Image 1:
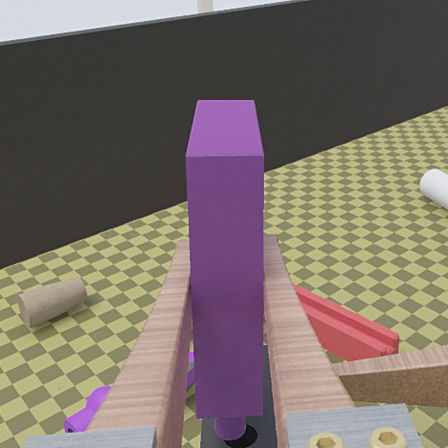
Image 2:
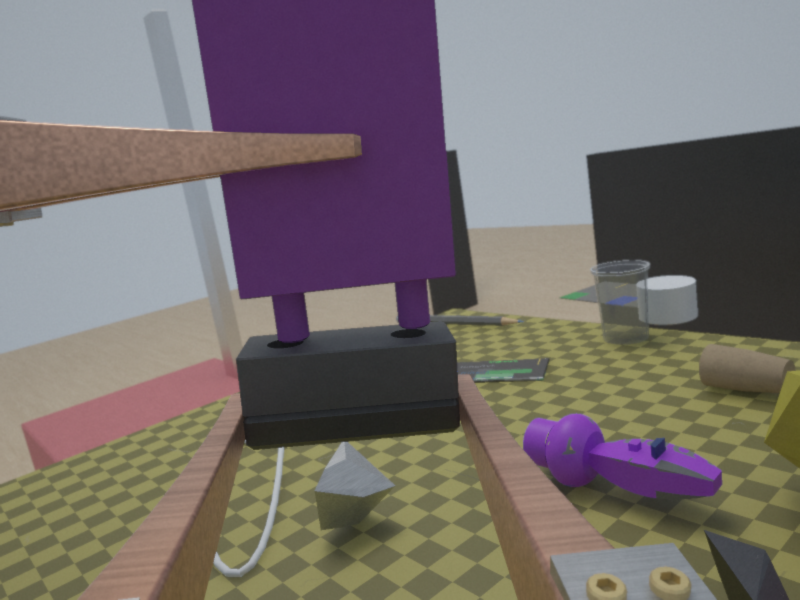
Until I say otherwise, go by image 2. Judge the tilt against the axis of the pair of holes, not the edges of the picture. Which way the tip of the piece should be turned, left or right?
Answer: It should be turned to the left.
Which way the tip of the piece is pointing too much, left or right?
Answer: It points too much to the right.
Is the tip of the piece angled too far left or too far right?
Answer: Too far right
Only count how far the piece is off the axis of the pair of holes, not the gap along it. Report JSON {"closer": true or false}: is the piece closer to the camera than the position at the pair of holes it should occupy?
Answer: {"closer": false}
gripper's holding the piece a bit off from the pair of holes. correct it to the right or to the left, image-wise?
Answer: to the left
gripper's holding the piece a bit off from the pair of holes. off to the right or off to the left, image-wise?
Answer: to the right
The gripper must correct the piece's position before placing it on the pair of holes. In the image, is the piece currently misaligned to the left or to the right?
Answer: To the right
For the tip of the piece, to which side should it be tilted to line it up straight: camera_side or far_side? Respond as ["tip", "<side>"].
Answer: ["tip", "camera_side"]
